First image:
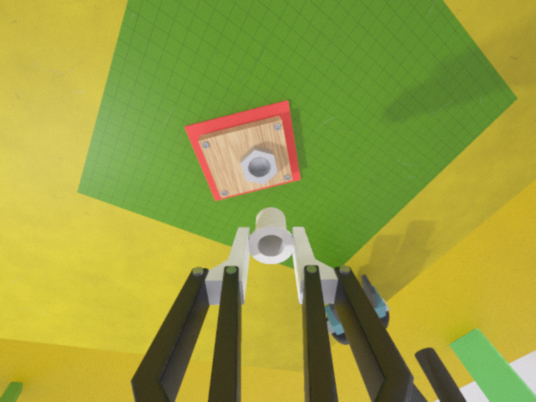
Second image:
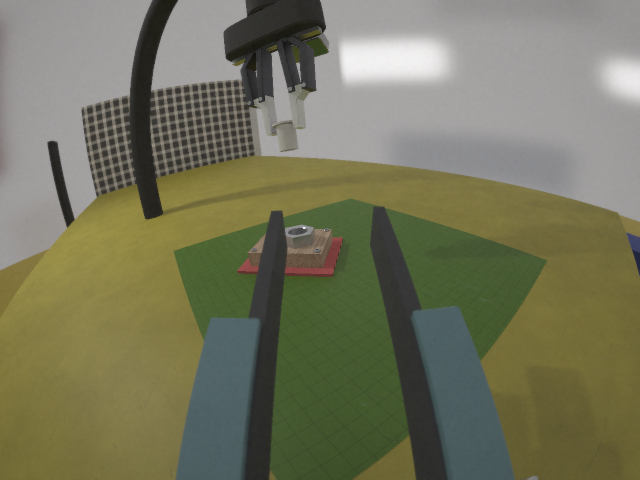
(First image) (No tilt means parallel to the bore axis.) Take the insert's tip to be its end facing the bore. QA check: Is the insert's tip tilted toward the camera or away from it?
The tip is tilted 7° away from the camera.
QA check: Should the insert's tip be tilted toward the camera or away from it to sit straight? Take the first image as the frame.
The tip should be tilted 7° toward the camera.
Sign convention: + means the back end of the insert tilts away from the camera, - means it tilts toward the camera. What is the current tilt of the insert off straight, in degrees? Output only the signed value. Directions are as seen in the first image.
-7
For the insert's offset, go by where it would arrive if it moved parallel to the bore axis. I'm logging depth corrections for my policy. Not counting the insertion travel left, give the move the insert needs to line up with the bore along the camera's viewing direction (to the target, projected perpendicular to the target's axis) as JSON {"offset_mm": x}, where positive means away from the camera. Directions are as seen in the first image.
{"offset_mm": 2.6}
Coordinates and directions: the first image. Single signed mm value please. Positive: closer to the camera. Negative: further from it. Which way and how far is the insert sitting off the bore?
2.6
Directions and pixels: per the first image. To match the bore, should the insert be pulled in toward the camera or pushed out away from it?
Pushed out
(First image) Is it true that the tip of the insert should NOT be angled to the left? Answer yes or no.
no
